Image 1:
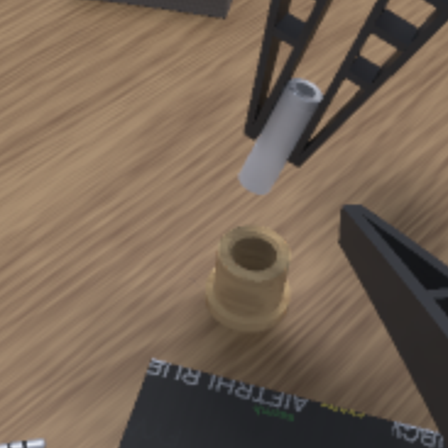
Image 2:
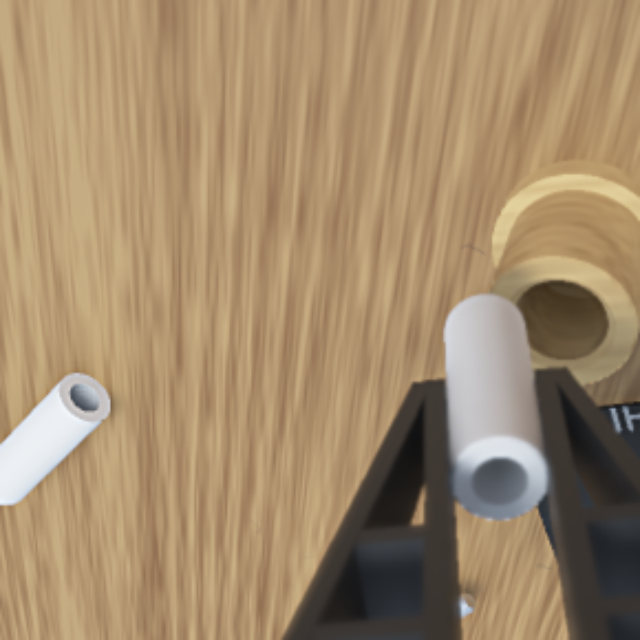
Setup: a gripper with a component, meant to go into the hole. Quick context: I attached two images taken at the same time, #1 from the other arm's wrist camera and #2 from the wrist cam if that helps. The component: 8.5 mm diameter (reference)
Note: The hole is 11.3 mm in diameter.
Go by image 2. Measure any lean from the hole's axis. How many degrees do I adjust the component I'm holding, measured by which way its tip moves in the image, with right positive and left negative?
11°
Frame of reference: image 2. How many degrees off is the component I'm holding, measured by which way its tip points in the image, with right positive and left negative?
-11°
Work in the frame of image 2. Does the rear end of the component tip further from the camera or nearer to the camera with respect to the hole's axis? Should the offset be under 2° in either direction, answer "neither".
Nearer
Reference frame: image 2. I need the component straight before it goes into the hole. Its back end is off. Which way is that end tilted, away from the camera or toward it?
Toward the camera.
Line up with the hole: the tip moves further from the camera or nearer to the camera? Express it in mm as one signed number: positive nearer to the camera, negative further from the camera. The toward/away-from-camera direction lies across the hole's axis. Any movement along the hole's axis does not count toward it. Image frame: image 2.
-7
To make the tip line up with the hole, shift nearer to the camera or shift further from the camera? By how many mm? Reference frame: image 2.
Further, 7 mm
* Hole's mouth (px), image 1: (254, 251)
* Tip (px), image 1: (254, 181)
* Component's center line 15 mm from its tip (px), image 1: (279, 136)
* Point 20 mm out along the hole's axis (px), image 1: (263, 193)
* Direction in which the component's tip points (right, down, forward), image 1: [-0.23, 0.58, 0.78]
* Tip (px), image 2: (485, 331)
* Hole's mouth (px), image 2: (559, 325)
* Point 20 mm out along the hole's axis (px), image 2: (529, 435)
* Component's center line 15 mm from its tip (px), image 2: (491, 400)
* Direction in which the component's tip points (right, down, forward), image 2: [-0.03, -0.56, 0.83]
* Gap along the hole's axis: 14 mm
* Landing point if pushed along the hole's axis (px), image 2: (509, 260)
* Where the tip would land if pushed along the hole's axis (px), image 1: (249, 221)
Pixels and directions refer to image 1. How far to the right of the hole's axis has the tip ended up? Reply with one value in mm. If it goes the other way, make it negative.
-2
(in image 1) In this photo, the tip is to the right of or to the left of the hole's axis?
Left
